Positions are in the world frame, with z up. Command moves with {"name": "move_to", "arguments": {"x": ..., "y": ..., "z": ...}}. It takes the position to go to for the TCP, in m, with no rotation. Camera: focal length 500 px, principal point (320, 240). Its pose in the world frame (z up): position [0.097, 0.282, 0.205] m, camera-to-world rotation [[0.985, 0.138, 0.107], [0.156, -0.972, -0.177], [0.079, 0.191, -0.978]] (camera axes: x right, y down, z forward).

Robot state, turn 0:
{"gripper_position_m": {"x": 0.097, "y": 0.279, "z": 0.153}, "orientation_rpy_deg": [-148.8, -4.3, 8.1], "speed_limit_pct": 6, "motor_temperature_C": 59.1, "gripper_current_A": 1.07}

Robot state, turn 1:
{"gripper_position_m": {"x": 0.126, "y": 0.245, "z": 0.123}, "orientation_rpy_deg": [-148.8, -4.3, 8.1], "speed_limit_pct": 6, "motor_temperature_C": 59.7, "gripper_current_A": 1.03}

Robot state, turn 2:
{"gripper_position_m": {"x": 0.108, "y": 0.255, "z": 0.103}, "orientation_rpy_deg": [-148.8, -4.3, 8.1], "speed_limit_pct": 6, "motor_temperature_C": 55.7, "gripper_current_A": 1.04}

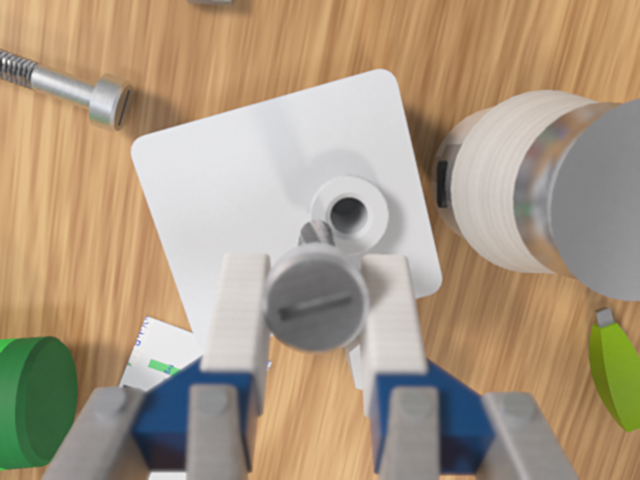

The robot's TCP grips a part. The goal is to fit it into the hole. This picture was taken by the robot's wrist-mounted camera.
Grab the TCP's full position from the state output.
{"x": 0.108, "y": 0.255, "z": 0.103}
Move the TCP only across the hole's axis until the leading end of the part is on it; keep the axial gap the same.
{"name": "move_to", "arguments": {"x": 0.117, "y": 0.262, "z": 0.104}}
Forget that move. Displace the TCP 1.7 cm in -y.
{"name": "move_to", "arguments": {"x": 0.108, "y": 0.238, "z": 0.103}}
